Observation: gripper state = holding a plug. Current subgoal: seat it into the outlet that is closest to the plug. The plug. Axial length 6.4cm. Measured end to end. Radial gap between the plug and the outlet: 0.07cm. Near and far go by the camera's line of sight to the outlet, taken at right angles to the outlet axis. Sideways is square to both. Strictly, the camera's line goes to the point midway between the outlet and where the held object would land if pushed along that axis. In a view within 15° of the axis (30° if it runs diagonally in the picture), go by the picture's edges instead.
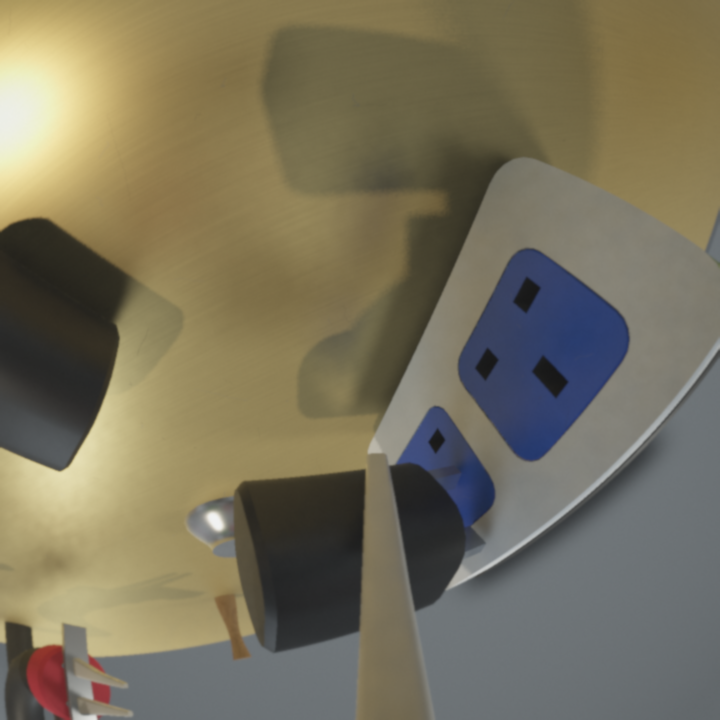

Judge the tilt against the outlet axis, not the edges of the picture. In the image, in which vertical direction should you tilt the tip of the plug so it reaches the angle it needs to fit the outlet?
Up

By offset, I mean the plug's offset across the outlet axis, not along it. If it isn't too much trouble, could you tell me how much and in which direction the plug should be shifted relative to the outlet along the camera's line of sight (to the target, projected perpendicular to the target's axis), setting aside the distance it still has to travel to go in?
7.7 mm away from the camera

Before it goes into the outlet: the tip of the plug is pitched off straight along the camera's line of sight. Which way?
Away from the lens

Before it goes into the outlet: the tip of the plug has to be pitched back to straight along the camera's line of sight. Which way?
Toward the lens

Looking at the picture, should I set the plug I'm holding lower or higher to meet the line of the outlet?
higher

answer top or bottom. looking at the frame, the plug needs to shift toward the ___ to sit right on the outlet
top

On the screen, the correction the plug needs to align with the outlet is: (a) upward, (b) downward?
(a) upward

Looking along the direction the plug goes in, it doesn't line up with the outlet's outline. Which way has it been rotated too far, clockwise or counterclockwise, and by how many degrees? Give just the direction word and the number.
counterclockwise 18

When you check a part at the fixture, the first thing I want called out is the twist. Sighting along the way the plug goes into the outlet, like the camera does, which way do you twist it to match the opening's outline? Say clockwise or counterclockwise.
clockwise

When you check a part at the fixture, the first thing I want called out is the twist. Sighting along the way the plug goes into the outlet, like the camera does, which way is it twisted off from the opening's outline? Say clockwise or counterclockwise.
counterclockwise
